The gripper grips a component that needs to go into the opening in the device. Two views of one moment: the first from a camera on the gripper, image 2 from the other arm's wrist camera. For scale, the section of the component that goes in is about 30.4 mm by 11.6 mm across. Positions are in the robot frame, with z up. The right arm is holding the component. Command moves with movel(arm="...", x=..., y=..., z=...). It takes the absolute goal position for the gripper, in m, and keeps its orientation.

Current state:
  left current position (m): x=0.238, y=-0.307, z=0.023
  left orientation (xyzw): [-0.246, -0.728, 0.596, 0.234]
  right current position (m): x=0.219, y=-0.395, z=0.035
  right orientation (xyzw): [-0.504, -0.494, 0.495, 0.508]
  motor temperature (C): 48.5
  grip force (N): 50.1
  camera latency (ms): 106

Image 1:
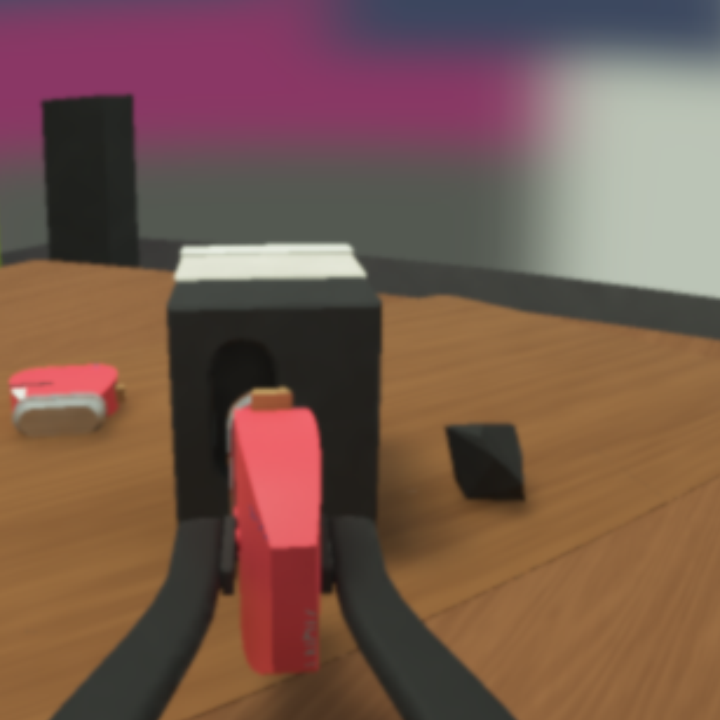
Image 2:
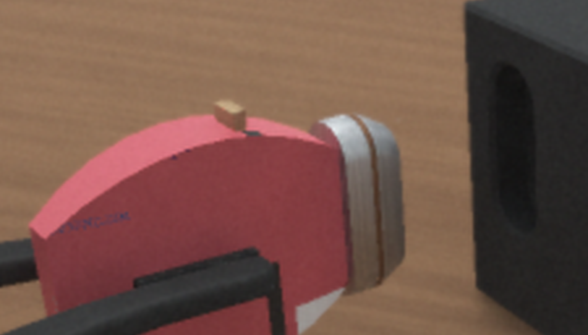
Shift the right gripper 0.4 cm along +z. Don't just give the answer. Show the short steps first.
Now at x=0.219, y=-0.395, z=0.035
Move by x=0.000, y=0.000, z=0.004
x: 0.219 + 0.000 = 0.219
y: -0.395 + 0.000 = -0.395
z: 0.035 + 0.004 = 0.039
=> movel(arm="right", x=0.219, y=-0.395, z=0.039)
